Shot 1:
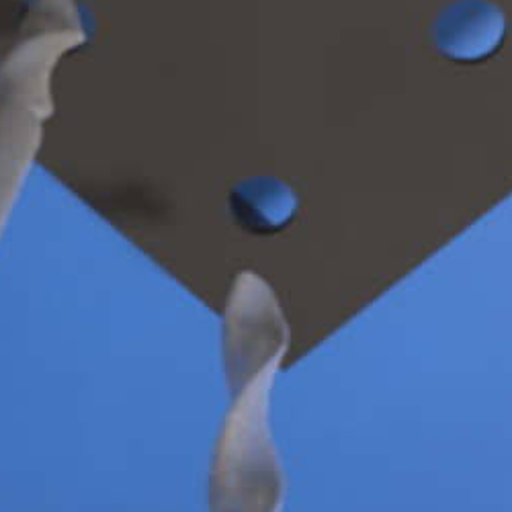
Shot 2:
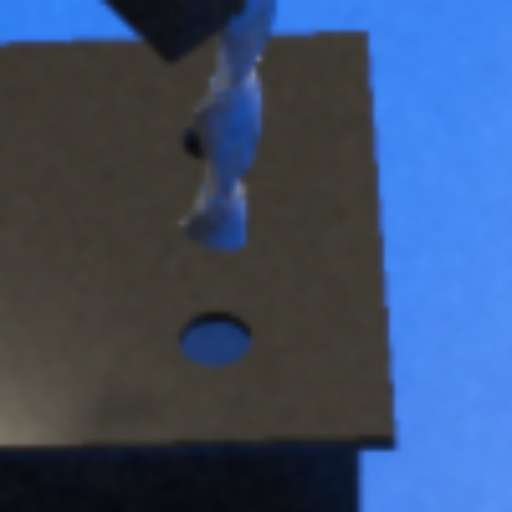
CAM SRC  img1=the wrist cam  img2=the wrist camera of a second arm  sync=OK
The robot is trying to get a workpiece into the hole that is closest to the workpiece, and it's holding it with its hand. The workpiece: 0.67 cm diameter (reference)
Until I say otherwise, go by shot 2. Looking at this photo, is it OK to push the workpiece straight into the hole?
Not yet. Tilt the workpiece's tail end 6.2 degrees left and 6.7 degrees to the far side, pivoting on its leading end. Then push it straight in.
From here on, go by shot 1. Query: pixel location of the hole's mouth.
(261, 206)
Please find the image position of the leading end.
(257, 293)
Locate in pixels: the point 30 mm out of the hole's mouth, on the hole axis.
(249, 383)
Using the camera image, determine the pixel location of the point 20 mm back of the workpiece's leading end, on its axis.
(248, 461)
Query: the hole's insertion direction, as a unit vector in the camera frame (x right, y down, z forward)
[0.00, -0.36, 0.93]
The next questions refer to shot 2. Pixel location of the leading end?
(212, 236)
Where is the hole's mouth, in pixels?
(215, 338)
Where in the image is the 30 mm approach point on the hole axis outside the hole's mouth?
(203, 134)
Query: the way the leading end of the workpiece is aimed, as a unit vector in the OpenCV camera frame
[-0.11, 0.53, 0.84]
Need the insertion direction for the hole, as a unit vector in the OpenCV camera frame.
[0.01, 0.63, 0.78]
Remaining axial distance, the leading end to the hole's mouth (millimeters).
15.9 mm
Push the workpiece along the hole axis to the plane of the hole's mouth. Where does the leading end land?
(218, 339)
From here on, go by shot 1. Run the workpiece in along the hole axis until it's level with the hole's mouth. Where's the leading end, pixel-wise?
(262, 209)
